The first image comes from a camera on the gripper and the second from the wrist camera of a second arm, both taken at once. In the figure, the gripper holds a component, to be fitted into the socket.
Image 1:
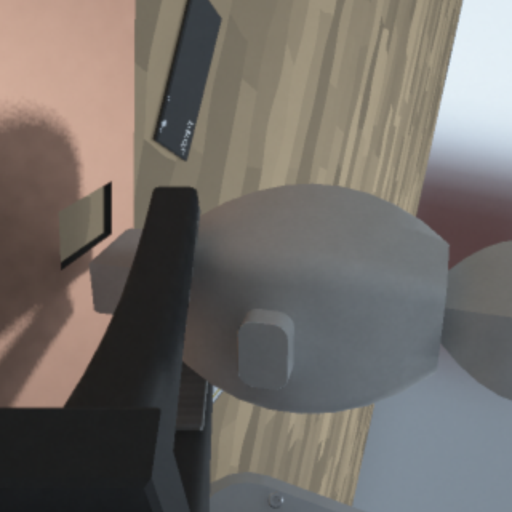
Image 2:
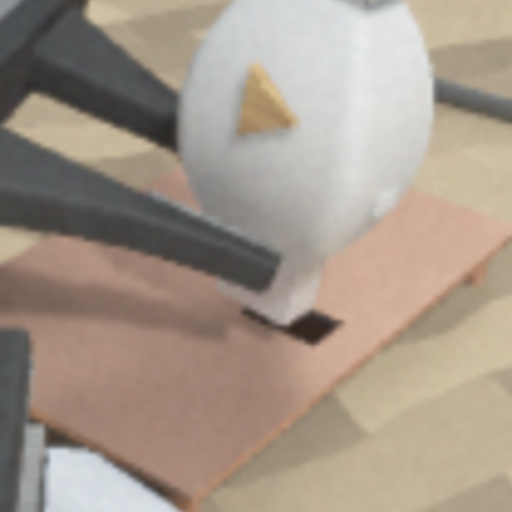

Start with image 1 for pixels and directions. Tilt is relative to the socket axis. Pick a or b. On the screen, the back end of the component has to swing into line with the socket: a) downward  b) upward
a
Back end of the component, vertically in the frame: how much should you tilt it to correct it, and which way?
7°, down
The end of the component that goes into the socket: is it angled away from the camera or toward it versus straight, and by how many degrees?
Toward the camera, 2°
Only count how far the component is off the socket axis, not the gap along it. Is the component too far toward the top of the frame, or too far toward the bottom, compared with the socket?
Too far toward the bottom
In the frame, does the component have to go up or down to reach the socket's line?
It has to go up in the frame.
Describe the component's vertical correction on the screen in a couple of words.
Move it up
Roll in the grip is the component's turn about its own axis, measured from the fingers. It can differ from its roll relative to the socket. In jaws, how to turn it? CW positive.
-24°
